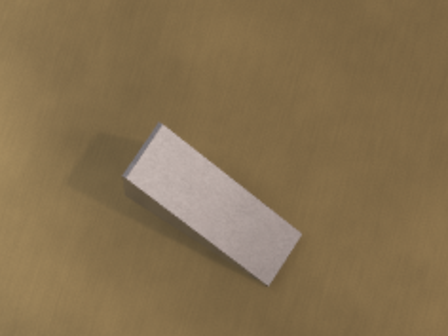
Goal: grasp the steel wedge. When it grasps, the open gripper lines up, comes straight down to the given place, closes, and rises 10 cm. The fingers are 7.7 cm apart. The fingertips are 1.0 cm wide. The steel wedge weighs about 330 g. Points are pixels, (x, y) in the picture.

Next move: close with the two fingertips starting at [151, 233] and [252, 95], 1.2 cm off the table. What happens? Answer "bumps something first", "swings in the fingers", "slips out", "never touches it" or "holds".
holds
